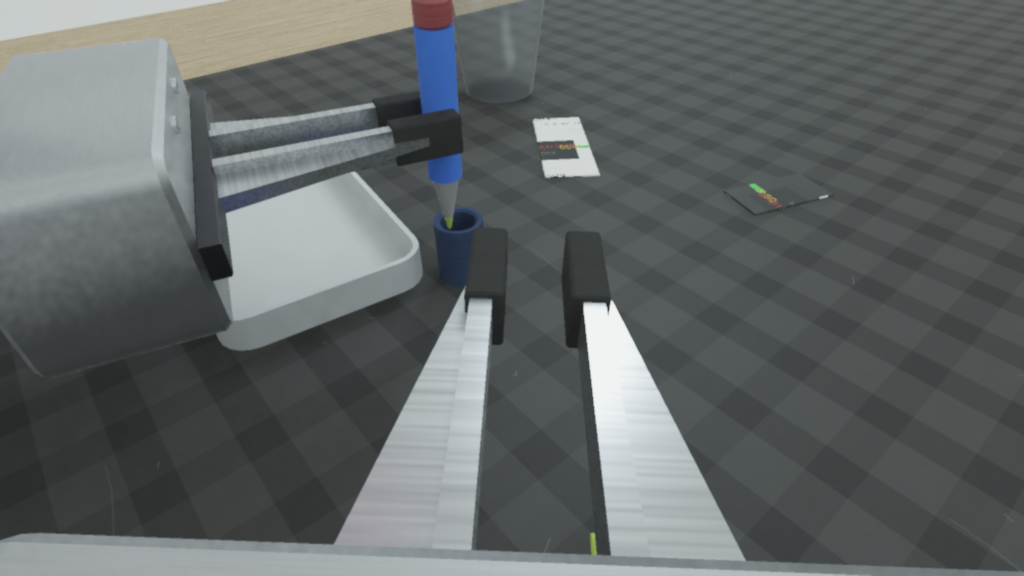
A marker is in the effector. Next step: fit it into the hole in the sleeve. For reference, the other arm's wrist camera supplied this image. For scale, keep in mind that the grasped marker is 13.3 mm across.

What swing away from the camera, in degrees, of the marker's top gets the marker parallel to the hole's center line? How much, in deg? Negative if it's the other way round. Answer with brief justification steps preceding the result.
Leading end at x=449, y=227
50 mm back along its center line: x=441, y=120
If it were straight, that would be at x=438, y=116
The difference has a component of 4.1 px towards the camera
At about 1.08 px/mm, that's 4.1 / 1.08 = 3.8 mm
Its top leans asin(3.8 / 50) = 4° that way, so its leading end points away from the camera
So: 4
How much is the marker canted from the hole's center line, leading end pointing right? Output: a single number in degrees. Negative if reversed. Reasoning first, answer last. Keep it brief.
Leading end at x=449, y=227
50 mm back along its center line: x=441, y=120
If it were straight, that would be at x=438, y=116
The difference has a component of 2.2 px right
At about 2.69 px/mm, that's 2.2 / 2.69 = 0.8 mm
Its top leans asin(0.8 / 50) = 1° that way, so its leading end points left
So: -1
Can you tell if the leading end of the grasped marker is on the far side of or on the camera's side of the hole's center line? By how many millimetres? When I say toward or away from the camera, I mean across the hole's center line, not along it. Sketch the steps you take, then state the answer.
Leading end at x=449, y=227, hole at x=457, y=219
Gap along the axis ≈ 0.6 mm
Pushed straight in, it lands at x=449, y=228
Its miss has a component of 8.6 px towards the camera
Scale that way ≈ 1.25 px/mm
Offset = 8.6 / 1.25 = 6.9 mm
So: 6.9 mm to the camera's side
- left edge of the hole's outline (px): x=439, y=221
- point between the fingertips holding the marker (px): x=448, y=119
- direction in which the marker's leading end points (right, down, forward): [-0.01, 0.73, 0.69]
